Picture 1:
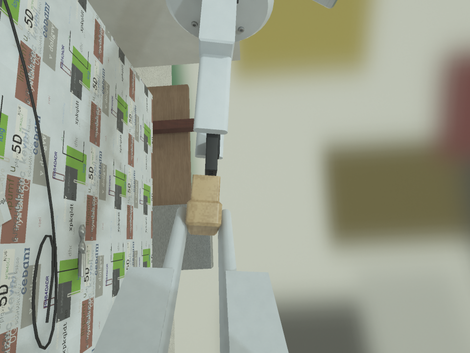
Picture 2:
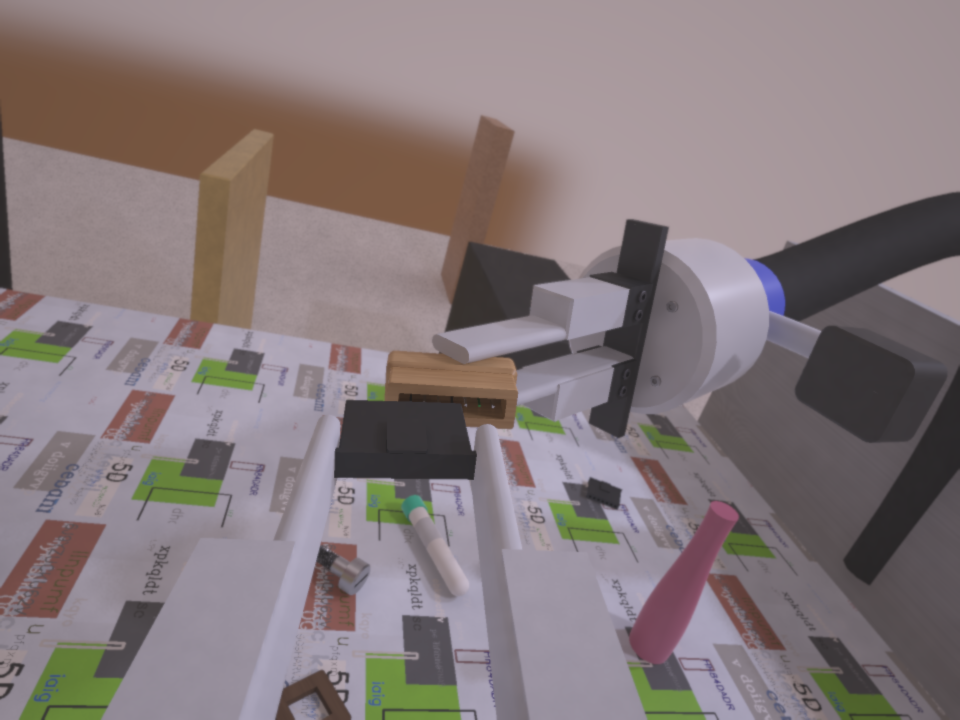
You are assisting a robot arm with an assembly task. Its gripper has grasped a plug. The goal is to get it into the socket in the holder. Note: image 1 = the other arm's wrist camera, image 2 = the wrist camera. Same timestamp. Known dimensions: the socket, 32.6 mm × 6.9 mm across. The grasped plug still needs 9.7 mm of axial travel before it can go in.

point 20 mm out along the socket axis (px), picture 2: (454, 439)
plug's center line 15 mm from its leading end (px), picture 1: (211, 152)
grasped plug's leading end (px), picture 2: (403, 411)
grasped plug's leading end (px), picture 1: (210, 177)
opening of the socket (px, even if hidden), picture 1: (205, 186)
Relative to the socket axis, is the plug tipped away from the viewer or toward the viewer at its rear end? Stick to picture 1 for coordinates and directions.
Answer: toward
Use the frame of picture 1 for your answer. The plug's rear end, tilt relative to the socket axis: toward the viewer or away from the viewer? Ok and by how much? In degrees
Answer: 4 degrees toward
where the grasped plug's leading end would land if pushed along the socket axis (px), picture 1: (209, 192)
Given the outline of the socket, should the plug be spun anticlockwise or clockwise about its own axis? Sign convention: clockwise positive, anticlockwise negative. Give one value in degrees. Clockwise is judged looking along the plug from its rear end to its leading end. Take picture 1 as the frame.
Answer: 0
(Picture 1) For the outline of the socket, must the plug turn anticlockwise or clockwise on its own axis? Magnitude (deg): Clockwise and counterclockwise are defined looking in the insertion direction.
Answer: 0 degrees
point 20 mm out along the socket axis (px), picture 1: (208, 151)
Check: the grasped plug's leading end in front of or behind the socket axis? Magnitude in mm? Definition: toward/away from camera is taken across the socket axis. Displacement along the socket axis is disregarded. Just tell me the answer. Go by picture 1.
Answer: 14.3 mm behind
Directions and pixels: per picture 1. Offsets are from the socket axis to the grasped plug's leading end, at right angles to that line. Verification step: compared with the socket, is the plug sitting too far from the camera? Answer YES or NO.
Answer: YES
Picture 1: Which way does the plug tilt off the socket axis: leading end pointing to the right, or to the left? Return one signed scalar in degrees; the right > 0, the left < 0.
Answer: 1
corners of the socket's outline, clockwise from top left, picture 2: (398, 392), (506, 399), (504, 419), (397, 413)
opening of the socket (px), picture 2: (452, 406)
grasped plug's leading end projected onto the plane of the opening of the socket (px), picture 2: (405, 396)
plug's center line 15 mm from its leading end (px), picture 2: (405, 438)
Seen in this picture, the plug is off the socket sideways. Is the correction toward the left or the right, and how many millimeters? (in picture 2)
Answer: Toward the right, 14.1 mm
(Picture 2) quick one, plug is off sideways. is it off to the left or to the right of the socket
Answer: to the left
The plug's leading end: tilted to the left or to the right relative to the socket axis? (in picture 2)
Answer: left
